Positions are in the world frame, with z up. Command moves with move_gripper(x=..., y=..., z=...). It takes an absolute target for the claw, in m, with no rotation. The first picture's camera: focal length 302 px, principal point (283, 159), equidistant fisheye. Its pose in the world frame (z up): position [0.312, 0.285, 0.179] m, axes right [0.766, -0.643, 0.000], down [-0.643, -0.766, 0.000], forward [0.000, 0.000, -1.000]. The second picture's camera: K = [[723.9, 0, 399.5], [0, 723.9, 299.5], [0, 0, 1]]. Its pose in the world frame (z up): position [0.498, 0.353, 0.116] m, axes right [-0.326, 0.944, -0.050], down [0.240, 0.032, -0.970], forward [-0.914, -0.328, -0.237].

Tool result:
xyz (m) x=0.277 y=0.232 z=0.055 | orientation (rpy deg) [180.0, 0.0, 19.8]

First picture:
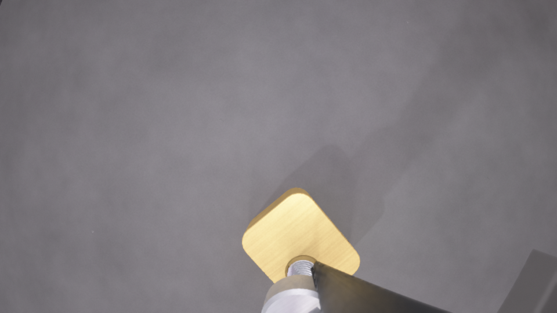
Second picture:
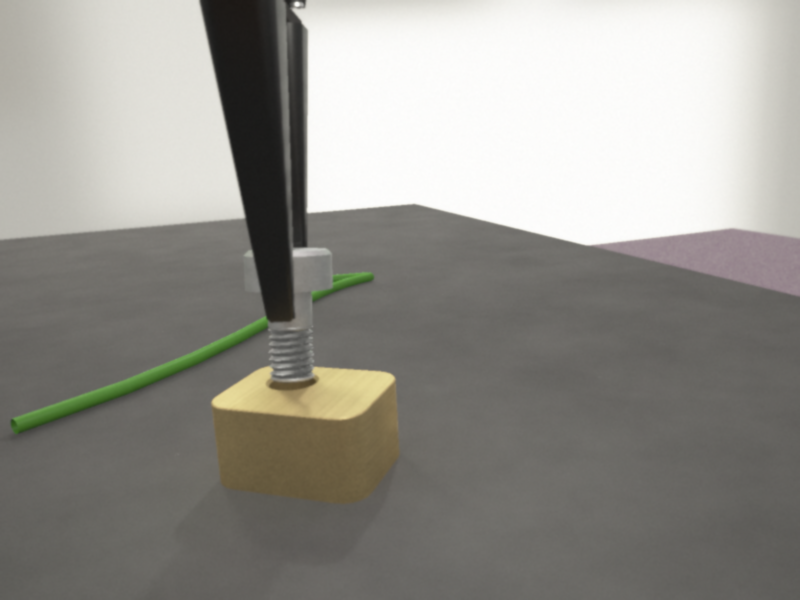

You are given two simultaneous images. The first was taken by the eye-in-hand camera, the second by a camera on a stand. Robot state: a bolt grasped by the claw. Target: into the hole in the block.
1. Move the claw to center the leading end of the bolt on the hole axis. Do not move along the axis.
move_gripper(x=0.277, y=0.232, z=0.055)
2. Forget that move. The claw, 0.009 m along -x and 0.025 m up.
move_gripper(x=0.268, y=0.232, z=0.080)
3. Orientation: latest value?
[180.0, 0.0, 19.8]
